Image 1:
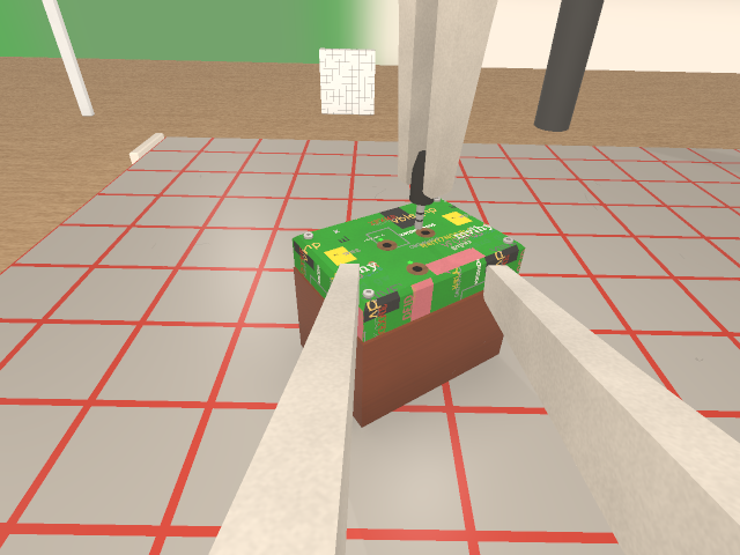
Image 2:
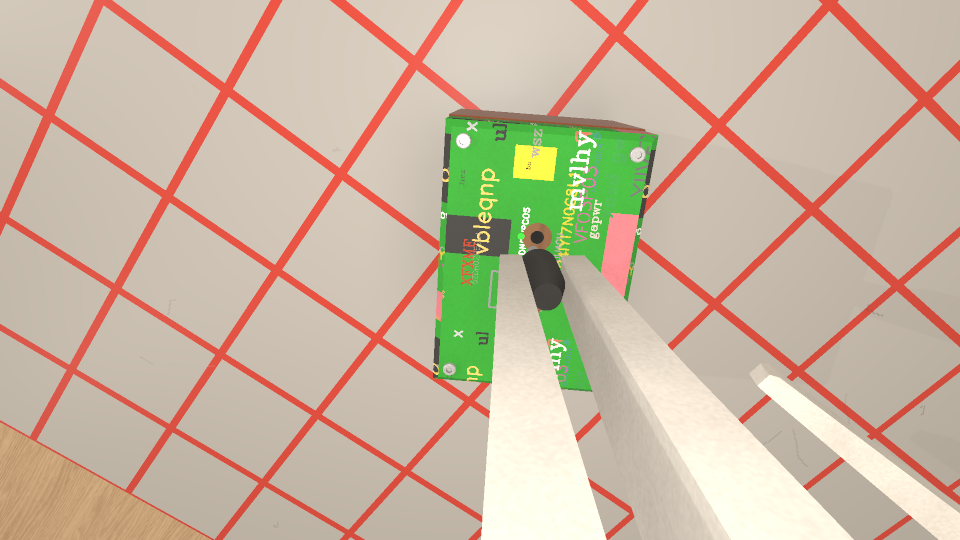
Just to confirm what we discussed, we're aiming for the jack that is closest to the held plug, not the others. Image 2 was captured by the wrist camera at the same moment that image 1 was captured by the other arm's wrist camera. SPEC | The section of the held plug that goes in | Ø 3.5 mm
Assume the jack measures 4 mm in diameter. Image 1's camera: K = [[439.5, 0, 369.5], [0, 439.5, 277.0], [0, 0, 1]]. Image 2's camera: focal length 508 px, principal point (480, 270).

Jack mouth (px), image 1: (425, 232)
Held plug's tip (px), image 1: (418, 228)
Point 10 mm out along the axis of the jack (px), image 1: (427, 212)
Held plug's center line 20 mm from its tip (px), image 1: (423, 186)
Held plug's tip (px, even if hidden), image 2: (532, 251)
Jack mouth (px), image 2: (537, 237)
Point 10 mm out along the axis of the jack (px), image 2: (539, 247)
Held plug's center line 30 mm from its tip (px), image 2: (545, 290)
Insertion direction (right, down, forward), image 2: [0.04, -0.33, 0.94]
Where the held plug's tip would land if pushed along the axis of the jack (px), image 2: (532, 248)
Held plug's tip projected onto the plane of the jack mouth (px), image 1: (417, 233)

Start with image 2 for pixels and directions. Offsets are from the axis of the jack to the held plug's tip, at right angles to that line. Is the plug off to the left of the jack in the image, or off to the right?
It's off to the left.

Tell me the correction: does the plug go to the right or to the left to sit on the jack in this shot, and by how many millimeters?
To the right, 2 millimeters

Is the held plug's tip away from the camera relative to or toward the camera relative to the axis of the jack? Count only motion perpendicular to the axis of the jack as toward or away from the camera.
Away

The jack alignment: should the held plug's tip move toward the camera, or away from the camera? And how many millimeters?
Toward, 3 mm

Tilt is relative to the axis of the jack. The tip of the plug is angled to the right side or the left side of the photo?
It is angled to the left side.

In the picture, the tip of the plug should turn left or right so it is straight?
right

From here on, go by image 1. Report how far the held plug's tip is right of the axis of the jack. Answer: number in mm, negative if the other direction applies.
-3

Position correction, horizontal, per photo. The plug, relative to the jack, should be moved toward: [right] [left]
Right
